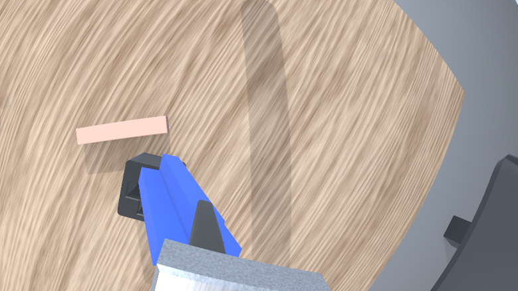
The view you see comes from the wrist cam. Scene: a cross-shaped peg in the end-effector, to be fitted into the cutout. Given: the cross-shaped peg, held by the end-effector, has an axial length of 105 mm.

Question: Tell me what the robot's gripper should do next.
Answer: Tilt the cross-shaped peg's tail end 14.4° left and 9.6° up in the image, pivoting on its tip. Shift the cross-shaped peg 19 mm left and 21 mm down in the image. Then push it straight in.
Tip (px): [164, 179]
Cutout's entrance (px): [149, 194]
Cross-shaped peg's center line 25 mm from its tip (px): [169, 191]
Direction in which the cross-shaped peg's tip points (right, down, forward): [-0.32, -0.32, 0.89]
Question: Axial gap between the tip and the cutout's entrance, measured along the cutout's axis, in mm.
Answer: Hard to tell at this size: probably 6 to 31 mm. A closer look would help.
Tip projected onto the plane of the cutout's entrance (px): [168, 173]
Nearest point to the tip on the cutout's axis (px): [143, 203]
